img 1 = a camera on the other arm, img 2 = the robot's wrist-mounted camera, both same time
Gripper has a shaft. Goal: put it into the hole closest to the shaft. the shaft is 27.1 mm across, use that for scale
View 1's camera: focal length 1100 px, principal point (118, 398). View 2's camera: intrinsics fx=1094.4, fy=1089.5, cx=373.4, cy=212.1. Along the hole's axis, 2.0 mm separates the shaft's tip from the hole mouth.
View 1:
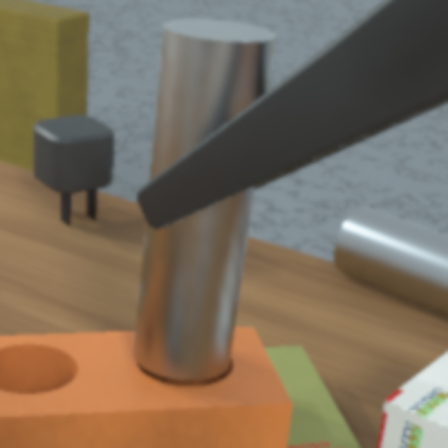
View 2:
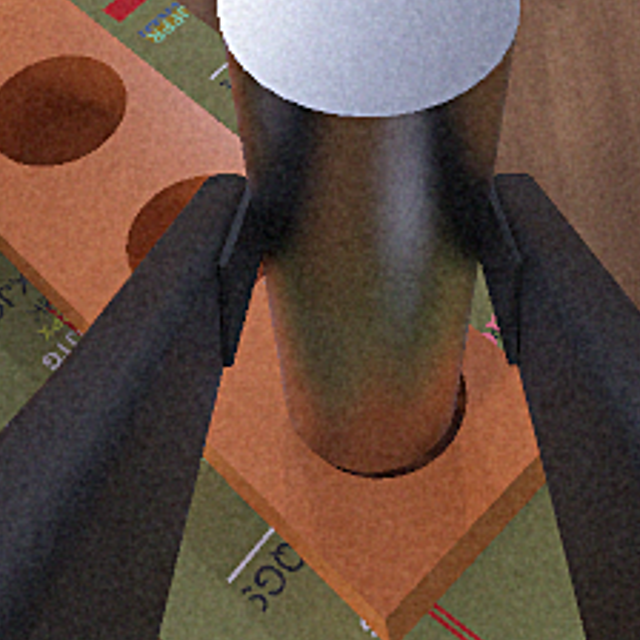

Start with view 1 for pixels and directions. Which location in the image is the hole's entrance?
(184, 361)
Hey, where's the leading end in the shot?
(181, 357)
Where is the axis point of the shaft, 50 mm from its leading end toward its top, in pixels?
(202, 182)
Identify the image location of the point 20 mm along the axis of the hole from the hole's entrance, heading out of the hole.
(189, 297)
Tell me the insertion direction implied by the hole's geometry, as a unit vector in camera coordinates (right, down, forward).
[-0.03, 0.85, 0.53]
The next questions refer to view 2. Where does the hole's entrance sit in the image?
(380, 395)
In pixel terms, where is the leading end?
(370, 389)
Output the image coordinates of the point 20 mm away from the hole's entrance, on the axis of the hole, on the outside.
(371, 340)
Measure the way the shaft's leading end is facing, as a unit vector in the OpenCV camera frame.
[0.00, 0.54, 0.84]
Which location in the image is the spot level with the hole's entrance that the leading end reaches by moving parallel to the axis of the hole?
(371, 394)
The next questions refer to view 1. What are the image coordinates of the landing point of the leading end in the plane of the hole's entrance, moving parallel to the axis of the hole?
(181, 363)
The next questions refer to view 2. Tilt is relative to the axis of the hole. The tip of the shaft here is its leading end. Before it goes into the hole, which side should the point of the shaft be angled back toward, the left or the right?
It should be angled back toward the right.
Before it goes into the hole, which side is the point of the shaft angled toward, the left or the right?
It's angled toward the left.
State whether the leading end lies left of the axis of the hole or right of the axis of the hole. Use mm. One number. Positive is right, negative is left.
-1.4
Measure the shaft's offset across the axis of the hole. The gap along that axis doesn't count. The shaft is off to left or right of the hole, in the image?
Left
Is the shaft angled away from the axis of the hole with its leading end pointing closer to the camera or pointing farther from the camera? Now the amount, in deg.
Farther, 1 deg
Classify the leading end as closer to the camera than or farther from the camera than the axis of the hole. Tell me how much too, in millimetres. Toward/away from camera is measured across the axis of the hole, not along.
Farther, 0.5 mm
